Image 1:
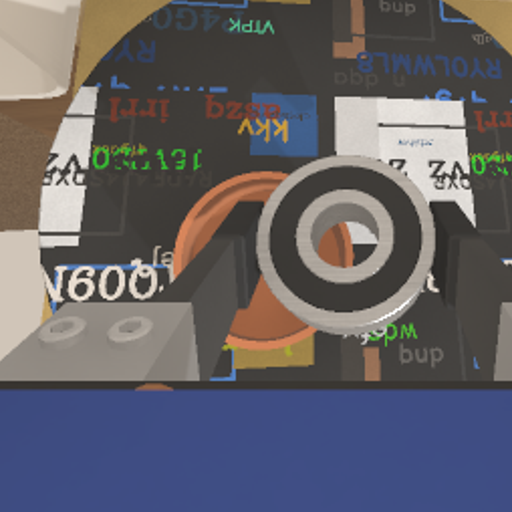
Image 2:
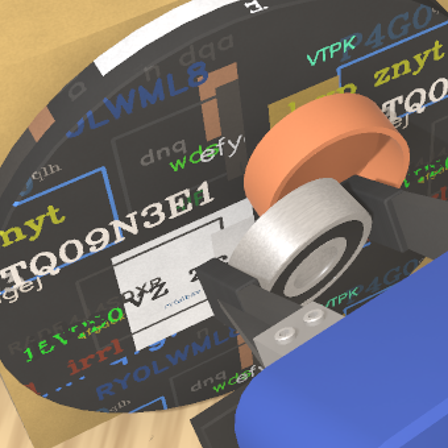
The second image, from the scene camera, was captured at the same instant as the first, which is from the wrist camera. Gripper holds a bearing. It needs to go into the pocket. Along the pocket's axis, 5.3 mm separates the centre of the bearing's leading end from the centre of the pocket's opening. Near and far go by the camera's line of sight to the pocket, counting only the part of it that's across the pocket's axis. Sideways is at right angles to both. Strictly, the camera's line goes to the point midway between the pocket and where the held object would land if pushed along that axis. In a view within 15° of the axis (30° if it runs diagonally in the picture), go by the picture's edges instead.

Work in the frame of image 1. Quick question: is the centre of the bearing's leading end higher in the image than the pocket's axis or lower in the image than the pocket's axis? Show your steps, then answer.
Leading end at (348, 250), pocket at (265, 256)
Gap along the axis ≈ 5.3 mm
Pushed straight in, it lands at (345, 253)
Its miss has a component of 4.2 px up in the image
Scale that way ≈ 3.88 px/mm
Offset = 4.2 / 3.88 = 1.1 mm
So: Higher

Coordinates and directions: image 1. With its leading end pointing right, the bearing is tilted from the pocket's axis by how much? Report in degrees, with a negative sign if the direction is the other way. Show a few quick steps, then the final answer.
Leading end at (348, 250)
10 mm back along its center line: (345, 238)
If it were straight, that would be at (354, 245)
The difference has a component of 8.8 px left
At about 4.28 px/mm, that's 8.8 / 4.28 = 2.1 mm
Its rear end leans asin(2.1 / 10) = 12° that way, so its leading end points right
So: 12

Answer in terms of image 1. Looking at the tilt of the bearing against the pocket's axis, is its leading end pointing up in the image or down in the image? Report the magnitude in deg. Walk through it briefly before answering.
Leading end at (348, 250)
10 mm back along its center line: (345, 238)
If it were straight, that would be at (354, 245)
The difference has a component of 6.6 px up in the image
At about 4.31 px/mm, that's 6.6 / 4.31 = 1.5 mm
Its rear end leans asin(1.5 / 10) = 9° that way, so its leading end points down in the image
So: Down, 9°
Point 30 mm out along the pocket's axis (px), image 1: (262, 237)
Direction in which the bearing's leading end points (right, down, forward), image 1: [0.07, 0.41, 0.91]
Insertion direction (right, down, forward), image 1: [-0.14, 0.27, 0.95]
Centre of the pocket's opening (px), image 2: (340, 189)
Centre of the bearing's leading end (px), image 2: (284, 233)
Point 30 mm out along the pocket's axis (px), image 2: (396, 265)
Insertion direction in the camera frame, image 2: [-0.49, -0.70, 0.53]
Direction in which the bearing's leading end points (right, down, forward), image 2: [-0.65, -0.68, 0.32]
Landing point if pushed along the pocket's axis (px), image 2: (274, 220)

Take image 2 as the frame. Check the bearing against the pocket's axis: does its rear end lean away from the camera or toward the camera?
Away

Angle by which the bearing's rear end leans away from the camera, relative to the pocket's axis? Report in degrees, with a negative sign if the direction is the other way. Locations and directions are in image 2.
13
